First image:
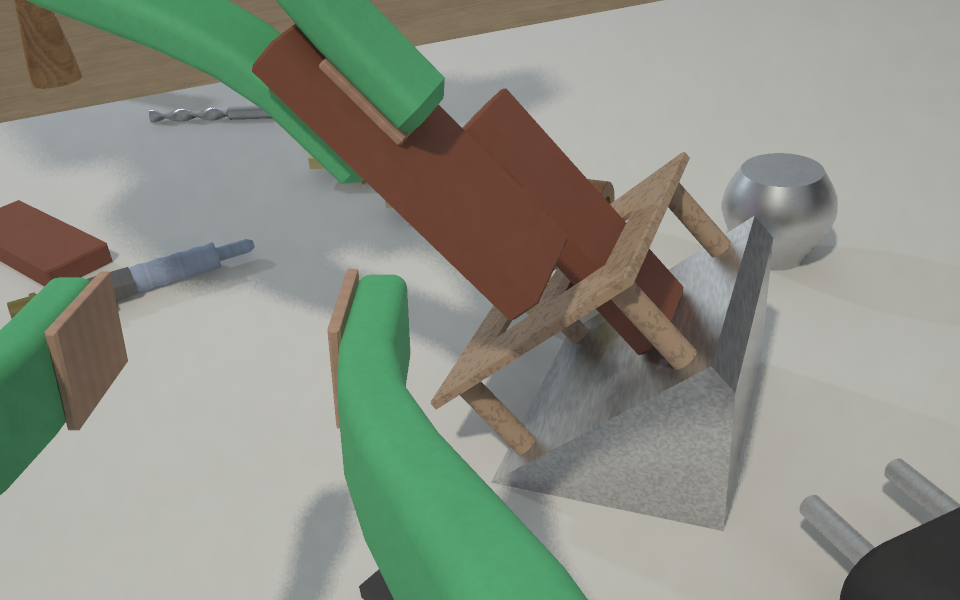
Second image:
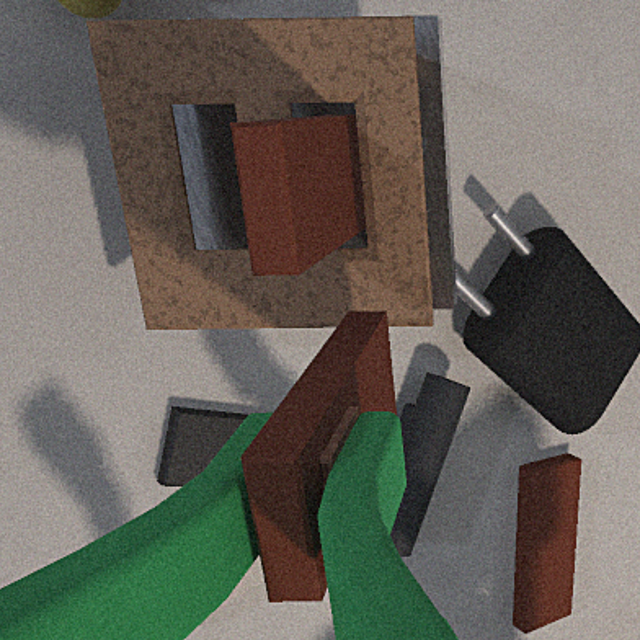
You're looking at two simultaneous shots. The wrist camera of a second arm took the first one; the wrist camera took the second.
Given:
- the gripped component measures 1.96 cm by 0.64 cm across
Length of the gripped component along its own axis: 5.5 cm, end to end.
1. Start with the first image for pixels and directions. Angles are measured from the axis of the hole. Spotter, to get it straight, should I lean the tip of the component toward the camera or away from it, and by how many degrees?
Toward the camera, 3°
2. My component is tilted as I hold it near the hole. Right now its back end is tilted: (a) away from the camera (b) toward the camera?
b
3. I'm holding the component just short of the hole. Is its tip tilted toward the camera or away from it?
Away from the camera.
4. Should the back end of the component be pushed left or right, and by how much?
Right, 2°
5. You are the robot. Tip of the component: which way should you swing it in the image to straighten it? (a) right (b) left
b
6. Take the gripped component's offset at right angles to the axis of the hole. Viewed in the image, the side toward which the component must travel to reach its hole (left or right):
Left
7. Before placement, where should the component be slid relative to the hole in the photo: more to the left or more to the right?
It should be slid more to the left.
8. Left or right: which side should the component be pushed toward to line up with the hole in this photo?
left
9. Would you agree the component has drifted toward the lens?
Yes
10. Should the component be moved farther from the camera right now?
Yes
